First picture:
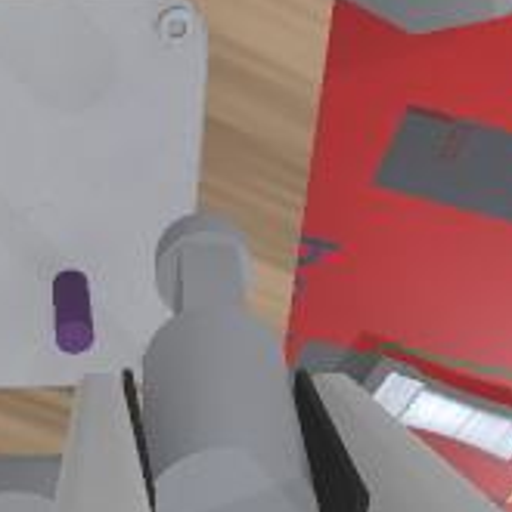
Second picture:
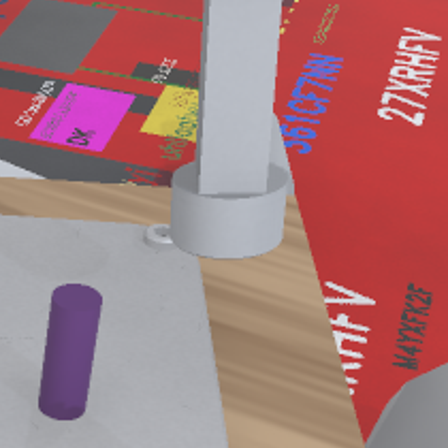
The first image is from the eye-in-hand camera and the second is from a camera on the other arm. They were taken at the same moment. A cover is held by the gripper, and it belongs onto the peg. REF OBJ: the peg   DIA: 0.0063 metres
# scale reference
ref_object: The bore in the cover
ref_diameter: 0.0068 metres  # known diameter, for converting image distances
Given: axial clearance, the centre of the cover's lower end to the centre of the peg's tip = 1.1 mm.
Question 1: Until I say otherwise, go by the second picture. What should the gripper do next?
Tilt the cover's back end 7.0° right and 5.4° towards the camera, pivoting on its leading end. Shift the cover 17 mm left and 18 mm towards the camera. Then guide it straight on.
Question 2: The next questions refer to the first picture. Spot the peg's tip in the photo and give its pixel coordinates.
(74, 338)
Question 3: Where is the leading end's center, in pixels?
(202, 255)
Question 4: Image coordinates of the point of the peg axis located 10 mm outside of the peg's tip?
(77, 373)
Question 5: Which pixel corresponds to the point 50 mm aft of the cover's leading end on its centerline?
(219, 425)
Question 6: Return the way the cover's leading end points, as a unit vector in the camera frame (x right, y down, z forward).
[0.10, -0.51, 0.85]
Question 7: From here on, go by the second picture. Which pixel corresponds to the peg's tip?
(77, 297)
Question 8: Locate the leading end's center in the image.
(225, 237)
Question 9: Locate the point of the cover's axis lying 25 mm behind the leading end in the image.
(238, 46)
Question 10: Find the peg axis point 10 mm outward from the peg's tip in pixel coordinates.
(87, 226)
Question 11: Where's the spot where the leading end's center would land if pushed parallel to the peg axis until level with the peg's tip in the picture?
(223, 245)
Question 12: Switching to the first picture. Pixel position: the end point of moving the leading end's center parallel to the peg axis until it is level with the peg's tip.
(201, 252)
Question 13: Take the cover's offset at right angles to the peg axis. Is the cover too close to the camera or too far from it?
Too close
